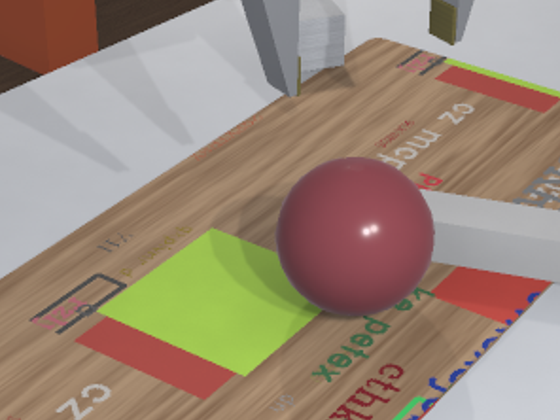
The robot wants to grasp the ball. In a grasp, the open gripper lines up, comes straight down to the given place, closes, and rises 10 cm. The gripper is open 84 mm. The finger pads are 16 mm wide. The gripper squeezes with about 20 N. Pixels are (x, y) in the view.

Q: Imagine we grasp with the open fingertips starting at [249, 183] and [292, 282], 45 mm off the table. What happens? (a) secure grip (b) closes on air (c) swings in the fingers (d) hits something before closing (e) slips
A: e
